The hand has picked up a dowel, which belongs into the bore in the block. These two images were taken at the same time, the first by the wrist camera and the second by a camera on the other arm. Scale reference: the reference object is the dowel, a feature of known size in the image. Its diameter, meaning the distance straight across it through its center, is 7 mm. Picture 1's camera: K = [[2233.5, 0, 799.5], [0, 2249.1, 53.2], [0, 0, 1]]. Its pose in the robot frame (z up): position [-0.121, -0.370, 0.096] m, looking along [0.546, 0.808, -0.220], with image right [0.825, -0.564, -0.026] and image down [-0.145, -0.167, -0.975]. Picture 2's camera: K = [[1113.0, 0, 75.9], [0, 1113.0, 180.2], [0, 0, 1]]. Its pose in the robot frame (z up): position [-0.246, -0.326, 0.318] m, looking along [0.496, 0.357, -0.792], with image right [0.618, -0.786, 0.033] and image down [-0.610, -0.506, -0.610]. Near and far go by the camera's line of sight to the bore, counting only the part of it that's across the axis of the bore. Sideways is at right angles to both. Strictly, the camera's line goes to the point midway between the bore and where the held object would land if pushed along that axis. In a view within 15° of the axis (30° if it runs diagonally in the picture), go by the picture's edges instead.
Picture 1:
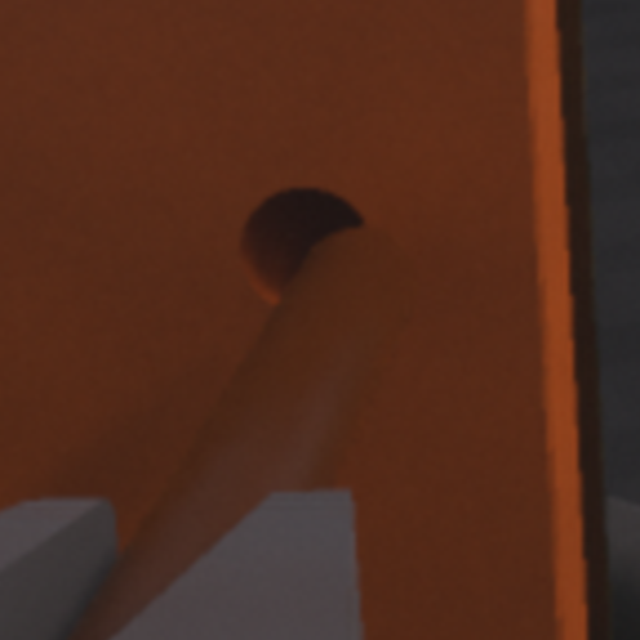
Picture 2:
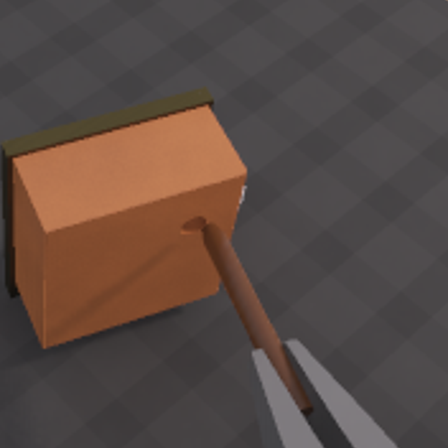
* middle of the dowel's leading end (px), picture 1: [370, 263]
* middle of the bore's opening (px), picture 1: [306, 250]
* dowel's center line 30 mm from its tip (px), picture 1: [266, 460]
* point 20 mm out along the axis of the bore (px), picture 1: [247, 366]
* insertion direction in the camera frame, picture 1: [-0.06, -0.22, 0.97]
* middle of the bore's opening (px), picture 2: [193, 225]
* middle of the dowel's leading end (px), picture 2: [209, 227]
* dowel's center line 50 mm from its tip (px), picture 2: [282, 374]
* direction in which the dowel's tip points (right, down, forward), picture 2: [-0.32, -0.76, 0.57]
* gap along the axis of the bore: 2 mm
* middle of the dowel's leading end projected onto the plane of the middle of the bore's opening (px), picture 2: [206, 222]
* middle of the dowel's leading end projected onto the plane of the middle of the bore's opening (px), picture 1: [374, 253]

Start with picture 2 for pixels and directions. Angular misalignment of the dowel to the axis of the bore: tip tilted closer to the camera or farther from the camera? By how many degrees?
farther, 1°

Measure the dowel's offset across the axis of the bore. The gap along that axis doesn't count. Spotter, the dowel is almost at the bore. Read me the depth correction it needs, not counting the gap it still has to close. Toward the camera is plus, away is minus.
+2 mm

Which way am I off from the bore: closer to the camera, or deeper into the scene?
Deeper into the scene.

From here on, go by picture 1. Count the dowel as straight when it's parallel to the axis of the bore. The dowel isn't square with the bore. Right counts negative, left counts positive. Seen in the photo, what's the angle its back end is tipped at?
2°

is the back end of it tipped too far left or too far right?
left
